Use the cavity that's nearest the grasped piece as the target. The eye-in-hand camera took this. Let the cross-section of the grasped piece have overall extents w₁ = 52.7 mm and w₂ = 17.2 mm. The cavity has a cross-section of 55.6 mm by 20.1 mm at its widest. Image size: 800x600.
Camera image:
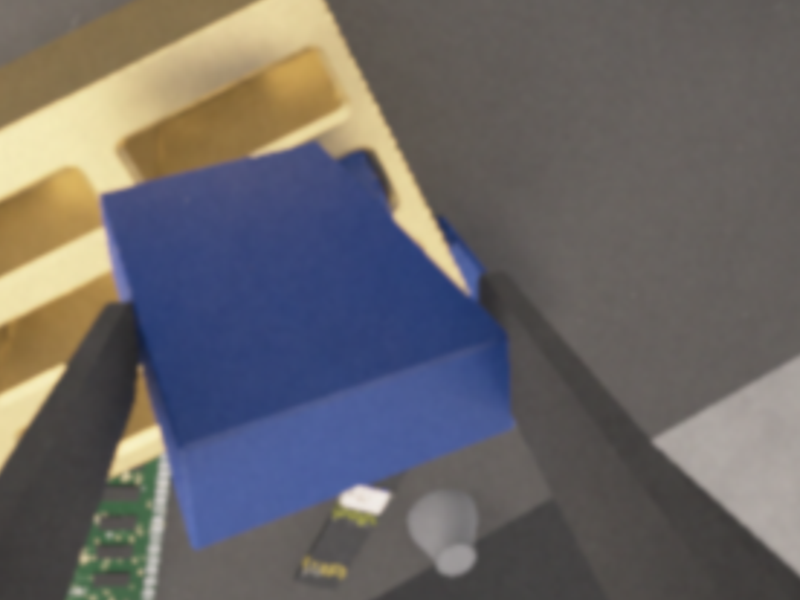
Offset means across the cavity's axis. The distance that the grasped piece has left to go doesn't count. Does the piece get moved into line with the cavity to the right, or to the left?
right
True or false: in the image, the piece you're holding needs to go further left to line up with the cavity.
False
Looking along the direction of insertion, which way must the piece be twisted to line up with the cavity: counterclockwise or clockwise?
counterclockwise
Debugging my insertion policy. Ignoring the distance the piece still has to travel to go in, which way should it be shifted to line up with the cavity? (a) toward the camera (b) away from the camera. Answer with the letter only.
a
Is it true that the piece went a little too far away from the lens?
Yes
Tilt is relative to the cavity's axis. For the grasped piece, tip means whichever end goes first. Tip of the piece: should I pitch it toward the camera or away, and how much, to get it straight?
Toward, 5.5°
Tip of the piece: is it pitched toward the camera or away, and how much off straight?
Away, 5.5°
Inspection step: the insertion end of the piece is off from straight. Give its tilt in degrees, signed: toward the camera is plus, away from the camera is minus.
-5.5°
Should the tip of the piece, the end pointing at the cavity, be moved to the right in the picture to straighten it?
Yes
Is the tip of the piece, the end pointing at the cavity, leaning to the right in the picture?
No
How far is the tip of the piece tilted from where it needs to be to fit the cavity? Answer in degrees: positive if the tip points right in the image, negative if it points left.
-12.6°
